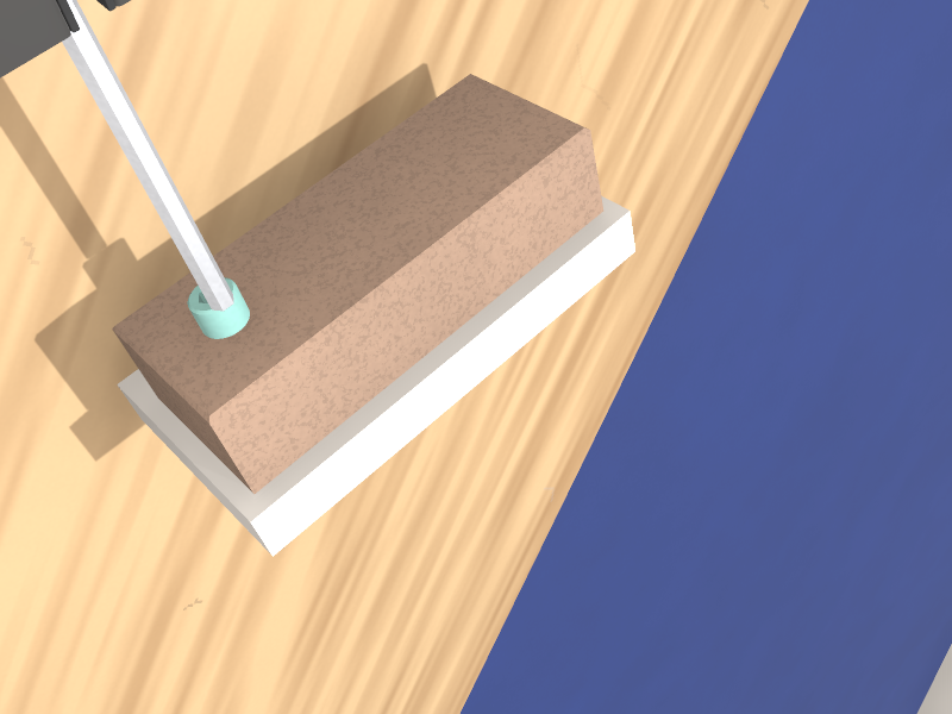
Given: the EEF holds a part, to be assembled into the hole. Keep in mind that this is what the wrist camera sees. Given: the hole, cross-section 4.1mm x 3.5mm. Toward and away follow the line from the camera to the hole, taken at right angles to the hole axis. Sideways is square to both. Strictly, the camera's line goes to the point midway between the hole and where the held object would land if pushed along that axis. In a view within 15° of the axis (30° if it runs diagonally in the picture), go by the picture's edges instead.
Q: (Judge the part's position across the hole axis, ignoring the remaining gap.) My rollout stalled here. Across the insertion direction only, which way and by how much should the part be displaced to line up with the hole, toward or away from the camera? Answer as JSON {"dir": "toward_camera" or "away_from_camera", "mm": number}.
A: {"dir": "away_from_camera", "mm": 3.1}
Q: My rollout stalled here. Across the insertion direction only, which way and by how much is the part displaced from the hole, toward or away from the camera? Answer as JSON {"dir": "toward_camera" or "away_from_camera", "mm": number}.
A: {"dir": "toward_camera", "mm": 3.1}
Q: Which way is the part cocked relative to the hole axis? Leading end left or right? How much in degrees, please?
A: 0°
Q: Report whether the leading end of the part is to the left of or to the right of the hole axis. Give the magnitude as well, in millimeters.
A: Right, 0.8 mm
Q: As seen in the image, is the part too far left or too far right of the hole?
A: Too far right
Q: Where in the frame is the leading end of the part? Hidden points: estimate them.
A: [223, 303]
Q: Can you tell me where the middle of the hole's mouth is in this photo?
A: [211, 293]
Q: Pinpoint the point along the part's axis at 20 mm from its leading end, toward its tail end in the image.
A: [159, 186]
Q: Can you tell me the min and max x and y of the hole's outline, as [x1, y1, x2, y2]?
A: [198, 283, 224, 303]
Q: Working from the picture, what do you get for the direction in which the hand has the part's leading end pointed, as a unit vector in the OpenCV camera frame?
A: [0.21, 0.65, 0.73]
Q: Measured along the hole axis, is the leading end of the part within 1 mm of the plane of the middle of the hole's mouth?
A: Yes
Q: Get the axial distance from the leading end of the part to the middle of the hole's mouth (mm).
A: 0.2 mm
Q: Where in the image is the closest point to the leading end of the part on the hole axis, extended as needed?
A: [210, 293]
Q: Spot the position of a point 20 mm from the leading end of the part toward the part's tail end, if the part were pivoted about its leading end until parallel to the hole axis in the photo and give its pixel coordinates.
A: [159, 186]
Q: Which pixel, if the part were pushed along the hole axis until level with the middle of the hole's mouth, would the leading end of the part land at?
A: [223, 304]
